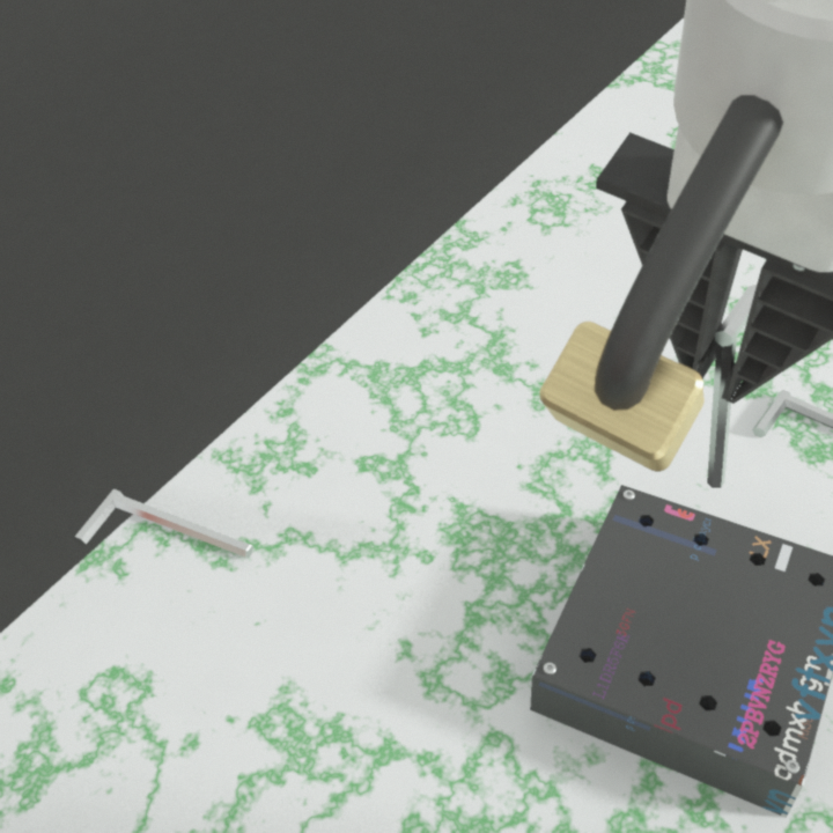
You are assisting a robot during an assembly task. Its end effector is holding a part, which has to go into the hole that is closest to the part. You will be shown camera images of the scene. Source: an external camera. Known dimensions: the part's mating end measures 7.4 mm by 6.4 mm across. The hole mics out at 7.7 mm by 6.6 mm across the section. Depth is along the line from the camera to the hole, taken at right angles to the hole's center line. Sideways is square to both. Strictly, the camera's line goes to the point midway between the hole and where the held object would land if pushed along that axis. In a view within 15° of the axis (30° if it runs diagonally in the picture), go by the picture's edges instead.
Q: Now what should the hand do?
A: Swing the part's top 6 degrees to the right and 4 degrees toward the viewer, pivoting on its tip. Turn it 7 degrees anticlockwise, as seen from its top. Shift the part 4 mm toward the viewer. Then slide it straight in.

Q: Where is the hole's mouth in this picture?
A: [700, 539]

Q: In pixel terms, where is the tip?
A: [715, 483]

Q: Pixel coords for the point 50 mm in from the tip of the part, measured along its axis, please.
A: [722, 395]

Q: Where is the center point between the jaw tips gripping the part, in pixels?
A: [719, 376]

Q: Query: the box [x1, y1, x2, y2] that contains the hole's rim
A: [692, 533, 709, 546]

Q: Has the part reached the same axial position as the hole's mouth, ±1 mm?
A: No

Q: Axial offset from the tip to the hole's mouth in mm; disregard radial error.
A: 36 mm

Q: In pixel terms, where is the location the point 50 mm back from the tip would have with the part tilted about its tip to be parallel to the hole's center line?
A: [735, 404]

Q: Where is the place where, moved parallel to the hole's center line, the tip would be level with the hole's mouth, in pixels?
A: [703, 533]

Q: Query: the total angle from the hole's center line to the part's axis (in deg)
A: 7 degrees
